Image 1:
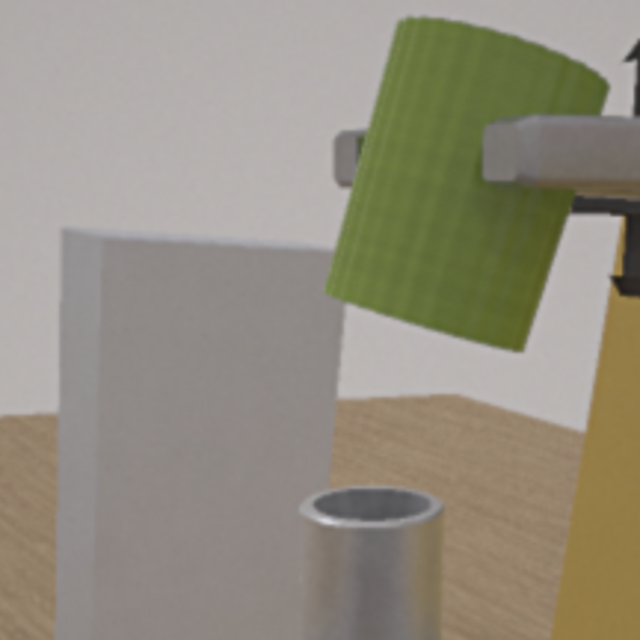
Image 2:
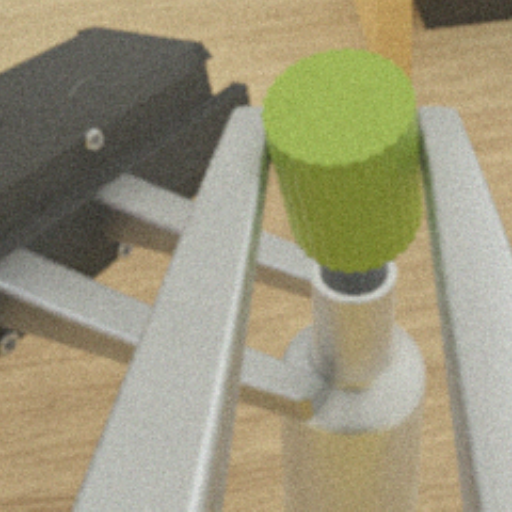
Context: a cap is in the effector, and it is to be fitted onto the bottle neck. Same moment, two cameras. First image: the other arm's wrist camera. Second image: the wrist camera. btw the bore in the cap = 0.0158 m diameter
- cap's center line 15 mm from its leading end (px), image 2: (345, 148)
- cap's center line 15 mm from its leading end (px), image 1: (471, 163)
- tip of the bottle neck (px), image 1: (372, 503)
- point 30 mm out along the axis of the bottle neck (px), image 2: (356, 118)
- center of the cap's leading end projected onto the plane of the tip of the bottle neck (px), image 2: (354, 296)
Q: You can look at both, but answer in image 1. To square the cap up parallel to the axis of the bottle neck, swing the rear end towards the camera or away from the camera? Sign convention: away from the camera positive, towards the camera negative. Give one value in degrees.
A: -3
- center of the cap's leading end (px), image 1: (423, 322)
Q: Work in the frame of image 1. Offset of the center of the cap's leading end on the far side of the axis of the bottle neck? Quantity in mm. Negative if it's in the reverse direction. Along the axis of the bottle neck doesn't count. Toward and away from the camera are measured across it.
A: 3.3
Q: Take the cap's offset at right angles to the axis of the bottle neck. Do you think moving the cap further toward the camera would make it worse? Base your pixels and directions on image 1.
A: No
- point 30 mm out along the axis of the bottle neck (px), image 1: (372, 181)
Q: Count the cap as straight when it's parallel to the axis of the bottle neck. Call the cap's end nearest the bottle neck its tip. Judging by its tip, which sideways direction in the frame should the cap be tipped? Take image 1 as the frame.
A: Right
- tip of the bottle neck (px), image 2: (354, 269)
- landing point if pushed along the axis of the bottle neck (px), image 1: (421, 495)
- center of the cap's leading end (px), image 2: (356, 211)
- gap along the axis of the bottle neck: 17.2 mm
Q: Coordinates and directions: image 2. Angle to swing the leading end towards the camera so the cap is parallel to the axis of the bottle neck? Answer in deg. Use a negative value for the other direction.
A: 15
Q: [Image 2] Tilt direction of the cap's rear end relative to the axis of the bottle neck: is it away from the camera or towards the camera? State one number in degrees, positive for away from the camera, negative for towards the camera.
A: -15
